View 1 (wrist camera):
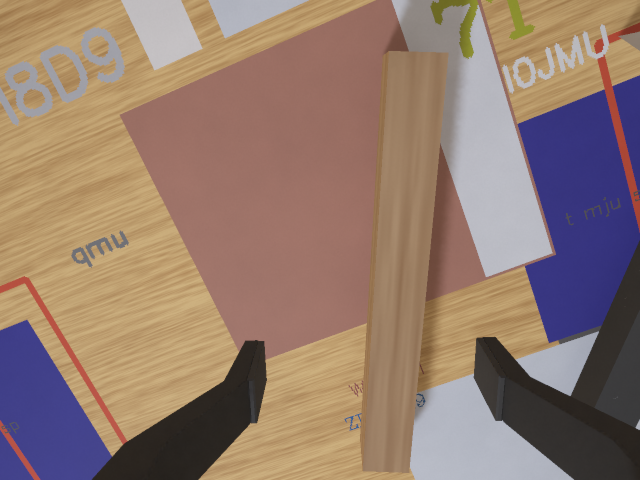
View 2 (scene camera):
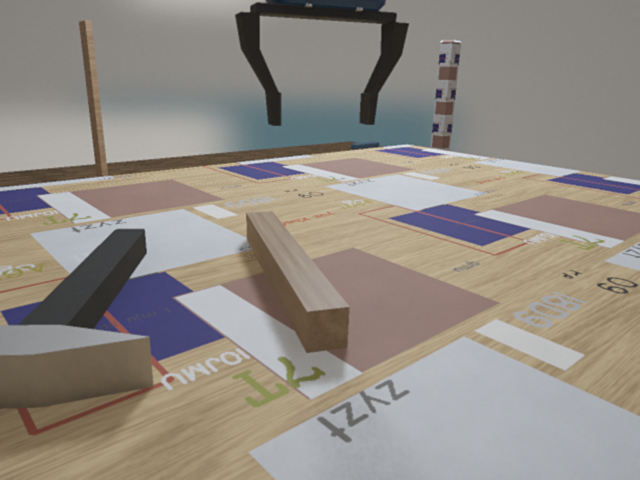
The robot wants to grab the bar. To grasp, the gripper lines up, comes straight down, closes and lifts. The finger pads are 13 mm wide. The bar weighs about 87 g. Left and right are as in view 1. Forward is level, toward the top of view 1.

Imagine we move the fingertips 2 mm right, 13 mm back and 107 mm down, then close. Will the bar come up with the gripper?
No
